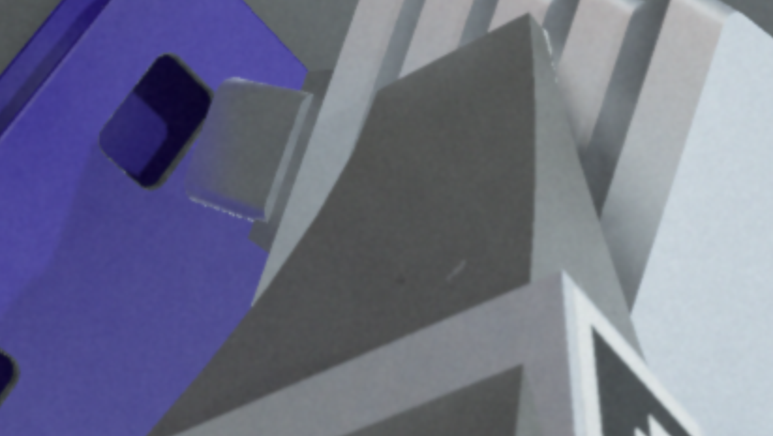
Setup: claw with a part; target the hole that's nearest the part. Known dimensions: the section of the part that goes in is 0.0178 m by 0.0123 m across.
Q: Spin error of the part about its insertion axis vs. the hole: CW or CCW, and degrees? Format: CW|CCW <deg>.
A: CCW 20
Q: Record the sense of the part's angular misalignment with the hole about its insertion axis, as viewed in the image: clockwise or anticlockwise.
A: anticlockwise
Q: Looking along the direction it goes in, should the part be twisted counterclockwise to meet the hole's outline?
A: No.
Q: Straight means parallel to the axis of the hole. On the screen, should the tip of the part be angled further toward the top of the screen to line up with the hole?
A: No
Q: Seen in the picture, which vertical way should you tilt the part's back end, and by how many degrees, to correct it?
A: Up, 4°
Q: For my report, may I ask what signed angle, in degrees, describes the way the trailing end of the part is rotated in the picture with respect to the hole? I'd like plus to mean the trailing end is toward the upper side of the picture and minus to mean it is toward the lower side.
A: -4°
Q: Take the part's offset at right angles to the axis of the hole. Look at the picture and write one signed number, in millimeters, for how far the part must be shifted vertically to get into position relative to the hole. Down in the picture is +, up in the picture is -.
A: -2.2 mm
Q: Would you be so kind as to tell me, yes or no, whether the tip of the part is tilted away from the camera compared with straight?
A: No
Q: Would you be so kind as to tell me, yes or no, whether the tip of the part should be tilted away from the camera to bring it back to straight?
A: Yes
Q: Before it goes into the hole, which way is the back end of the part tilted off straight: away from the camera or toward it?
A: The back end is tilted 5° away from the camera.
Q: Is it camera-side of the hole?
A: Yes.
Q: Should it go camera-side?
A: No.
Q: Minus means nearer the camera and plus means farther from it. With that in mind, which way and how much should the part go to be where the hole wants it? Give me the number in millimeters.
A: +1.3 mm
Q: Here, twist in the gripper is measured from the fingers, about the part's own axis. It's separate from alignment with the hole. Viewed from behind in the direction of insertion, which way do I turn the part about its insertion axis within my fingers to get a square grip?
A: Clockwise
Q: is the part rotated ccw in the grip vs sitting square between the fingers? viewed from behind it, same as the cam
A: yes
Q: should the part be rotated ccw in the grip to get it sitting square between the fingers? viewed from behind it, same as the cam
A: no
